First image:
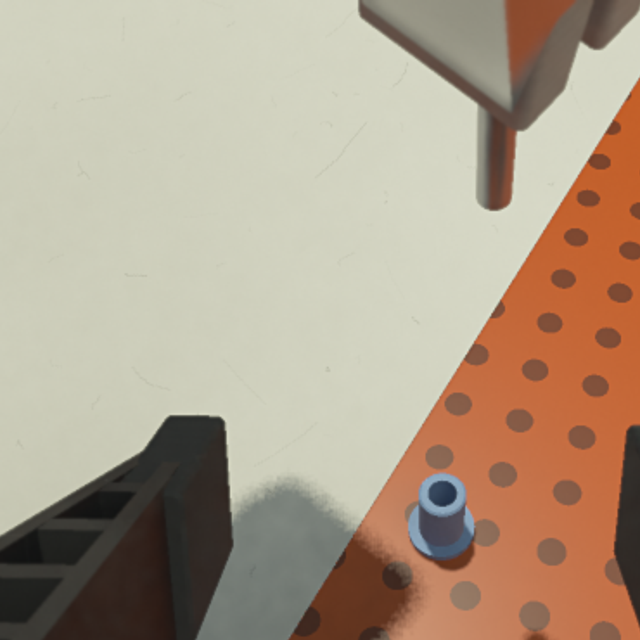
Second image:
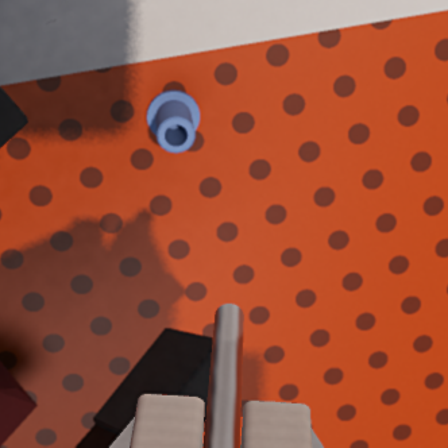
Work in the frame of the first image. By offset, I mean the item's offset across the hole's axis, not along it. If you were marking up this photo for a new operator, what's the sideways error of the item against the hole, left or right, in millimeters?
Right, 5 mm
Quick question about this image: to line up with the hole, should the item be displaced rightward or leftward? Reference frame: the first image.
It should be displaced leftward.
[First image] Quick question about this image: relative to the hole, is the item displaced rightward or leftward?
It's displaced rightward.
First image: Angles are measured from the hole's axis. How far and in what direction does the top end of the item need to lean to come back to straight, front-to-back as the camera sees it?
9° away from the camera
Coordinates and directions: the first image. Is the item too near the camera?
No
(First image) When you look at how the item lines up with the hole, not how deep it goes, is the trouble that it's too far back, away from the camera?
Yes
